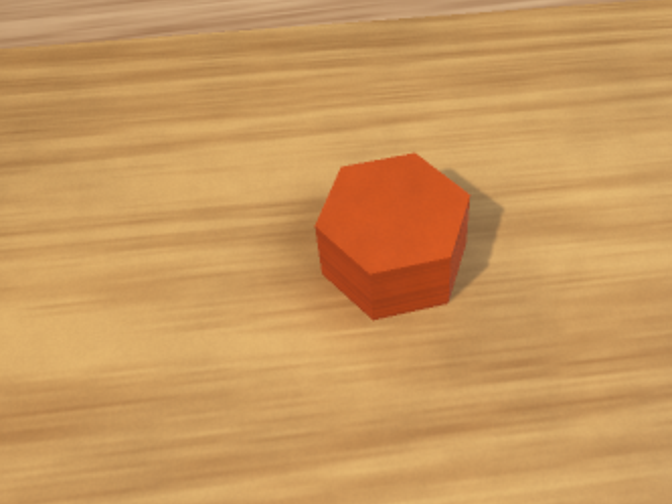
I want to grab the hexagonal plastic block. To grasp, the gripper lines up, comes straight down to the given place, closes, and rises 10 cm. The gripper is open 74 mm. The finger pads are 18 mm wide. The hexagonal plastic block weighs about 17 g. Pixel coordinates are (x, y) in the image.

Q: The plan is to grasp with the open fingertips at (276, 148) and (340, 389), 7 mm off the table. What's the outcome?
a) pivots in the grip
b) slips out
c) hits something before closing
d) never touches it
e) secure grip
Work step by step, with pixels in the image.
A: Way in: clear.
The fingers overlap it by 13 mm from their tips.
They meet a corner or a slope.
That's too steep for friction to hold.
Answer: b
